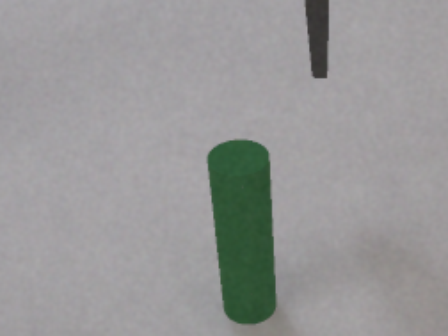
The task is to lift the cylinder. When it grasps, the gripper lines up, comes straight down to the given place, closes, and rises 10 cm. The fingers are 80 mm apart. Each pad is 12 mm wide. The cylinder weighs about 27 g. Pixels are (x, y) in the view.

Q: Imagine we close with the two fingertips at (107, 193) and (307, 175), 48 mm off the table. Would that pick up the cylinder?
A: No
